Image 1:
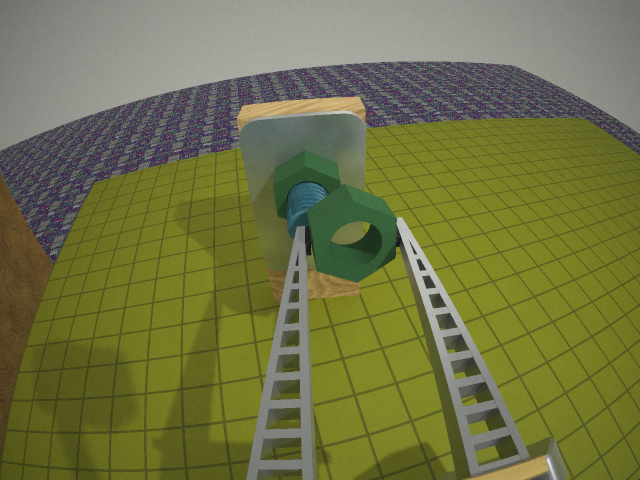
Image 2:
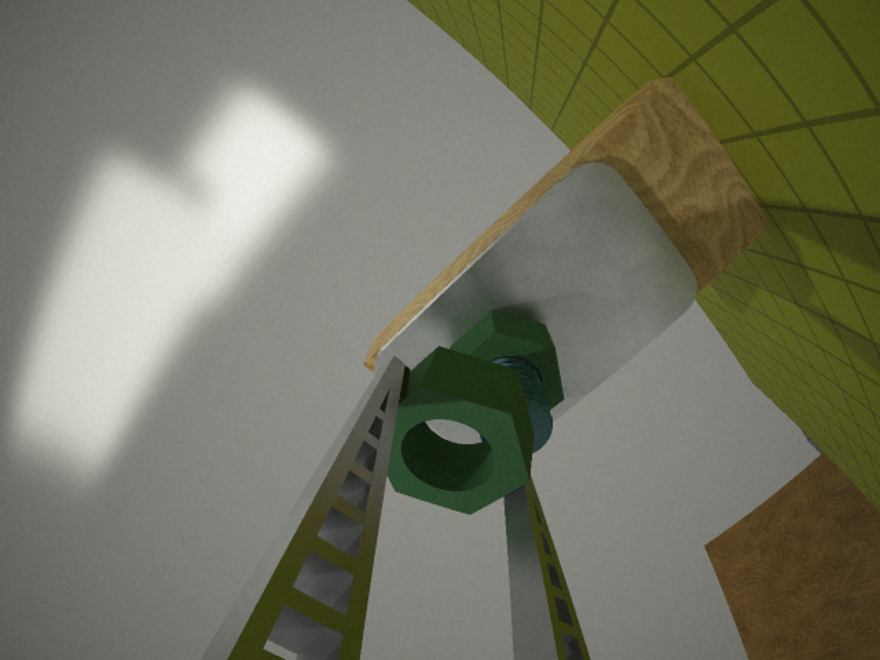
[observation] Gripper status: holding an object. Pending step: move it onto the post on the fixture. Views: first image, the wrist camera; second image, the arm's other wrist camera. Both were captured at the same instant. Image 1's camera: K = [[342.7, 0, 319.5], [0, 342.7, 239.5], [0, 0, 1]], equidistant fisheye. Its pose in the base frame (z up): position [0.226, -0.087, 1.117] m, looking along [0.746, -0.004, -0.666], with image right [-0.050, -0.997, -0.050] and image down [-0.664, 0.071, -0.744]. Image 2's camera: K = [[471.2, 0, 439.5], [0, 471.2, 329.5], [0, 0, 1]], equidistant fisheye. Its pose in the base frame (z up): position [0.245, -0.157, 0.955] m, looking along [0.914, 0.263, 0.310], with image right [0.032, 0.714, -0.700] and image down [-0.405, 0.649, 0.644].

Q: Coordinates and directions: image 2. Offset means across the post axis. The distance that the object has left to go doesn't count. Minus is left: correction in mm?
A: 15.7 mm
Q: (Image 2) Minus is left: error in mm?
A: -15.7 mm
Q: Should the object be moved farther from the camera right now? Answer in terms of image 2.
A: Yes
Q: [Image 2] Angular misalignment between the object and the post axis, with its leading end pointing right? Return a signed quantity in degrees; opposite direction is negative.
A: 11
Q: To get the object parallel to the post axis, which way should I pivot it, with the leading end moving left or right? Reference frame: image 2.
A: left
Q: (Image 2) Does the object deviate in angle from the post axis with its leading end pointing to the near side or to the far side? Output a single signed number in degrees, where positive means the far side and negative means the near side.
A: -1
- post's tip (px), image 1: [309, 229]
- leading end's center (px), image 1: [347, 223]
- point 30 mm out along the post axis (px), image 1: [311, 271]
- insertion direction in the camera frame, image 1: [-0.05, -0.66, 0.75]
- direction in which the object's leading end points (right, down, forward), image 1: [-0.14, -0.52, 0.84]
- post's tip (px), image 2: [516, 431]
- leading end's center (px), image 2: [461, 411]
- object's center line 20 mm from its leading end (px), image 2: [447, 456]
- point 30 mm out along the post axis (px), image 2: [528, 498]
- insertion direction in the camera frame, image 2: [0.03, -0.41, 0.91]
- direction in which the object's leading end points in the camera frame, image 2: [0.22, -0.44, 0.87]
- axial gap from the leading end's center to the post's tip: 3.9 mm
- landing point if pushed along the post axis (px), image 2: [461, 404]
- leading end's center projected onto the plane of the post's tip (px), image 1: [346, 219]
